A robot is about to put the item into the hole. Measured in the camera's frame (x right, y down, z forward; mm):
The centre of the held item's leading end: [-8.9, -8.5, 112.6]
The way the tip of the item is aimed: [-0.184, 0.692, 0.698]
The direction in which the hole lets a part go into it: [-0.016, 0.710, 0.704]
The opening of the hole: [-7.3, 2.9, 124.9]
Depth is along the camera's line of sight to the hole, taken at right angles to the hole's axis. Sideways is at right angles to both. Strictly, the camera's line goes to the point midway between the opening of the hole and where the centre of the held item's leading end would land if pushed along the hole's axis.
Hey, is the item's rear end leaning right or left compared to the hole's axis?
Right
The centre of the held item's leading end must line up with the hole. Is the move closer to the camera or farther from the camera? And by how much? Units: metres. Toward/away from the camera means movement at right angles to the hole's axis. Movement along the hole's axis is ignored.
0.0005 m farther
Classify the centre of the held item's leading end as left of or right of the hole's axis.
Left
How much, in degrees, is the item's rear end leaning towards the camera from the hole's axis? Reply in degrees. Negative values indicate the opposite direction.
+1.3
